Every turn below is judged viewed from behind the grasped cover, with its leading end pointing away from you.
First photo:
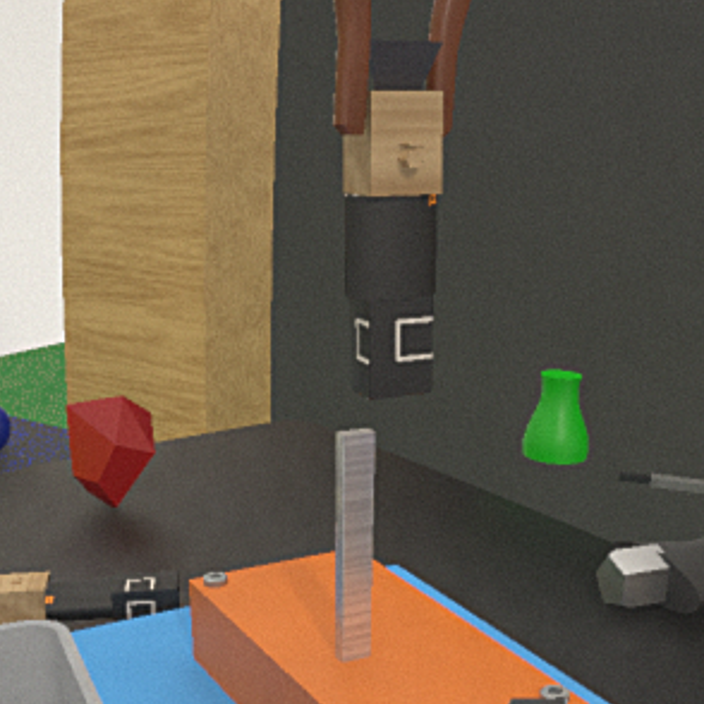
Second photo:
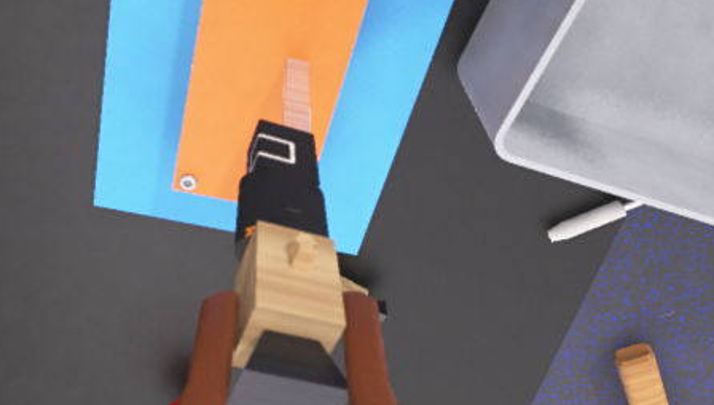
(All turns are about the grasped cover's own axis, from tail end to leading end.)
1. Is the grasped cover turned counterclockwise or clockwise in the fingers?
clockwise
